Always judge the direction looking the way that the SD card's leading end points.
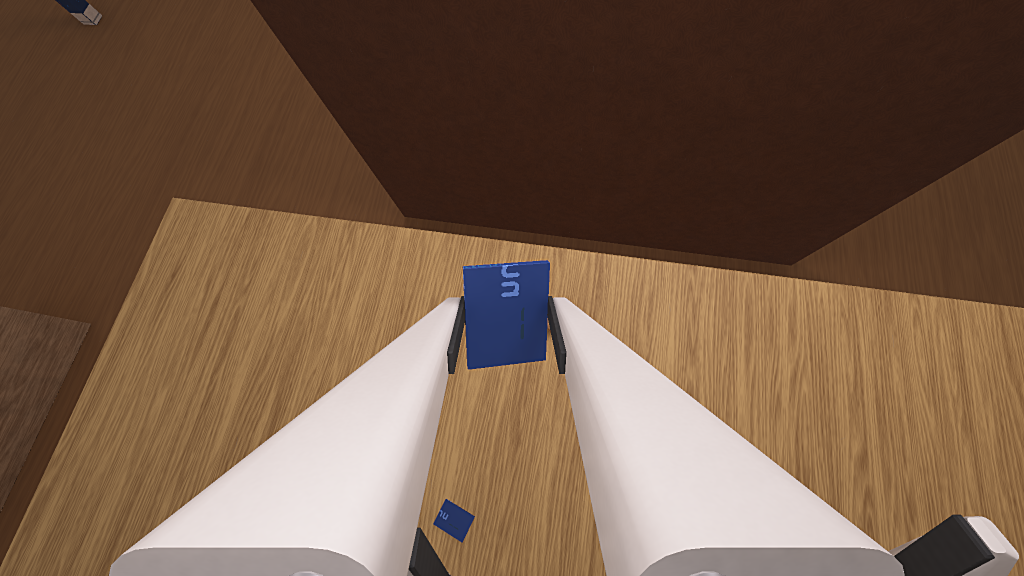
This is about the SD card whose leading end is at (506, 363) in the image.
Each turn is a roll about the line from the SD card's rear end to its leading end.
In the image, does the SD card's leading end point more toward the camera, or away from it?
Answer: away
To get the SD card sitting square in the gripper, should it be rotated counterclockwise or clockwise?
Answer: clockwise
